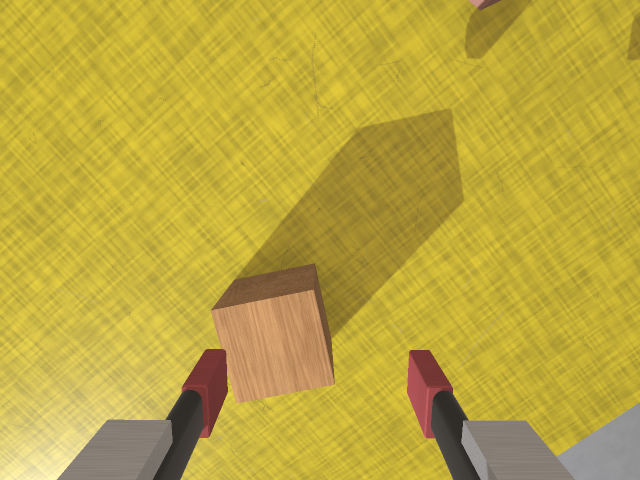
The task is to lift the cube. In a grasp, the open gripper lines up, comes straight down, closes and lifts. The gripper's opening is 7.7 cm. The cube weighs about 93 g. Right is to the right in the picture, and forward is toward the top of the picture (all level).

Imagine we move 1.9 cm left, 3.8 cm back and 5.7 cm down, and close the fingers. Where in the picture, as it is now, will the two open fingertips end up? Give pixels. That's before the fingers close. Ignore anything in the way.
(222, 379) and (350, 379)

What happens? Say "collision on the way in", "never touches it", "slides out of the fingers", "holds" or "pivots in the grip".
slides out of the fingers
